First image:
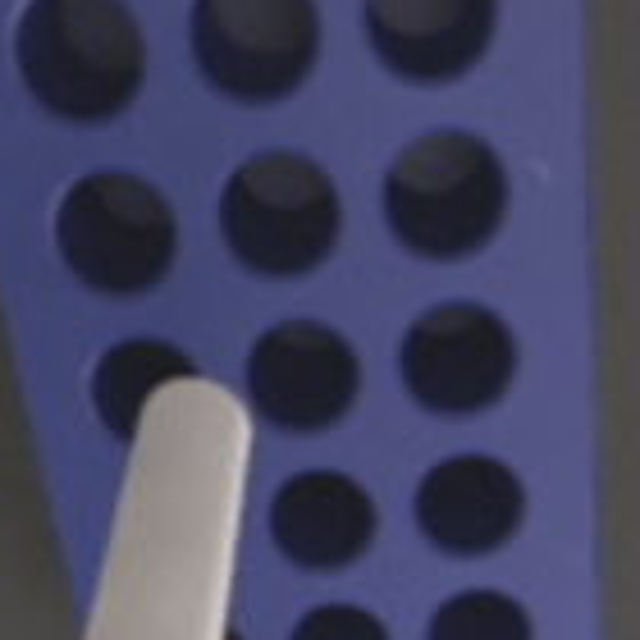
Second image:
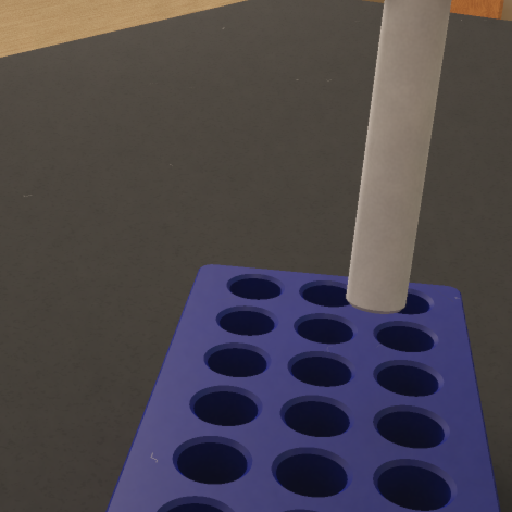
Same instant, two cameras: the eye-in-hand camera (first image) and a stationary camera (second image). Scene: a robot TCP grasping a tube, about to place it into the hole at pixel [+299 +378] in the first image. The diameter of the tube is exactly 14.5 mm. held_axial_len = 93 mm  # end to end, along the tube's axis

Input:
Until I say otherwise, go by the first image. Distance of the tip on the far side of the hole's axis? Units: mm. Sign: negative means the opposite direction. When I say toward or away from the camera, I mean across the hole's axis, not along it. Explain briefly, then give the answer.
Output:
The first image: tip at (196, 424), hole at (299, 378)
The second image: tip at (375, 304), hole at (317, 415)
Let g be the gap along the axis, d the offset away from the first image's camera, and s the offset to the right in the first image
s ≈ -13.7 mm
In the first image it looks 7.6 mm out along the axis: 0.33 g + 0.94 d + 0.08 s = 7.6
In the second image it looks 28.5 mm out along the axis: 0.83 g + 0.52 d + 0.17 s = 28.5
Solving: g = 40.2 mm, d = -4.9 mm
So: -4.9
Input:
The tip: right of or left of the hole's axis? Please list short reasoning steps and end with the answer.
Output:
Tip at (196, 424), hole at (299, 378)
Gap along the axis ≈ 40.2 mm
Pushed straight in, it lands at (219, 330)
Its miss has a component of 87.0 px left
Scale that way ≈ 6.33 px/mm
Offset = 87.0 / 6.33 = 13.7 mm
So: Left
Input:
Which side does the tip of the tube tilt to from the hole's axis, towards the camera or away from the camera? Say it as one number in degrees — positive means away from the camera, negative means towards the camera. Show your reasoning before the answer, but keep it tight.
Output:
If it were straight, the tube would be seen about 22° from end-on
It's seen about 29° from end-on
Its back end leans 29 - 22 = 7° away from the camera, so its tip points towards the camera
So: -7
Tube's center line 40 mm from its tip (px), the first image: (163, 594)
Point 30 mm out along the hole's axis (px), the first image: (292, 449)
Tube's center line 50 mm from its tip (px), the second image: (403, 101)
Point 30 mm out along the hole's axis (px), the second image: (326, 319)
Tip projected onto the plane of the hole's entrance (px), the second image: (359, 439)
